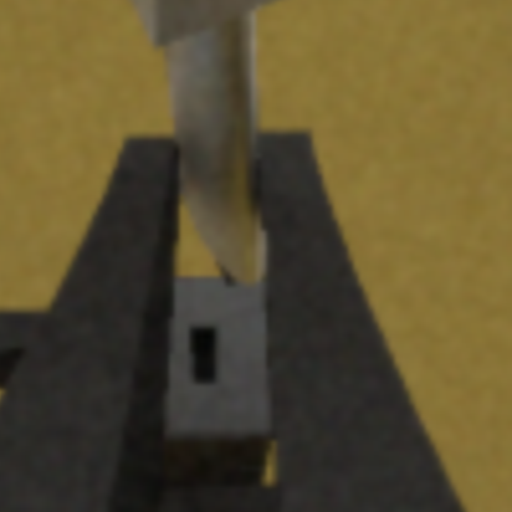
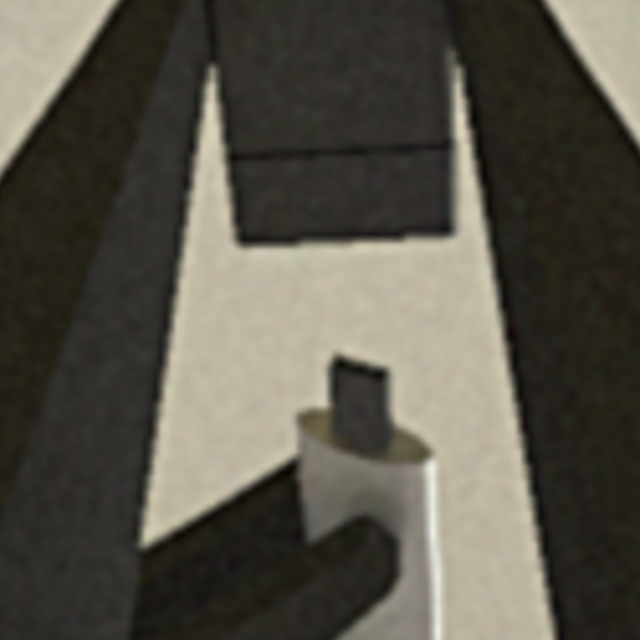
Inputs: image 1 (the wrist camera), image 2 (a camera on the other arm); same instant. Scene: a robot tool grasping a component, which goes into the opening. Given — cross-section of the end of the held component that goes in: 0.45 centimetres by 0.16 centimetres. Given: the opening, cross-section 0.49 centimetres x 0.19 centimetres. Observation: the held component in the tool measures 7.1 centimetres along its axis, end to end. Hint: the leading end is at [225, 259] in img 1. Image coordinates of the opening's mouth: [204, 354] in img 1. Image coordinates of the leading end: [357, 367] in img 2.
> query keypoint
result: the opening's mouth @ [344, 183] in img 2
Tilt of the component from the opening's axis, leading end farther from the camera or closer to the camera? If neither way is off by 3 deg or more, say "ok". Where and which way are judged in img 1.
ok
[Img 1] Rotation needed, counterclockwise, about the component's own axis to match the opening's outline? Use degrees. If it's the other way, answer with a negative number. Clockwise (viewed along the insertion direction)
-23
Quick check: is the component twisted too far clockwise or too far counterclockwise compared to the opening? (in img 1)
counterclockwise
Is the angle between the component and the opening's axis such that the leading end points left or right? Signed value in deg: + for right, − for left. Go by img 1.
4
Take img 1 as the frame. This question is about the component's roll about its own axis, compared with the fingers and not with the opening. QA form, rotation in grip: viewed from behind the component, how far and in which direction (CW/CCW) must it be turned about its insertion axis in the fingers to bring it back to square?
23° CW
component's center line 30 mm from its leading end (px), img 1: [206, 40]
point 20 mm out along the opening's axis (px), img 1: [211, 252]
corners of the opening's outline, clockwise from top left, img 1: [192, 327], [214, 327], [215, 381], [193, 381]
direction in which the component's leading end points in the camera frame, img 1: [0.05, 0.57, 0.82]
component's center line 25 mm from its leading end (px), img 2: [374, 601]
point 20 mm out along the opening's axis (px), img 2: [360, 388]
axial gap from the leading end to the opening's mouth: 19.1 mm
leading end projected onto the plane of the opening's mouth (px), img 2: [342, 171]
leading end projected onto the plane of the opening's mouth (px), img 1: [216, 355]
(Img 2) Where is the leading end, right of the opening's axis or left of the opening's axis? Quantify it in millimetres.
left, 0.1 mm
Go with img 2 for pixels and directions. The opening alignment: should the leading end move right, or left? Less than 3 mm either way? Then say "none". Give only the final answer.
none
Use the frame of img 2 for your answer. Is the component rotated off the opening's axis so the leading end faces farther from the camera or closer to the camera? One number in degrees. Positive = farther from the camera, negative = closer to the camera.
4
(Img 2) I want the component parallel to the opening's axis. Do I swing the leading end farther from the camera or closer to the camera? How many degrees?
closer, 4 deg
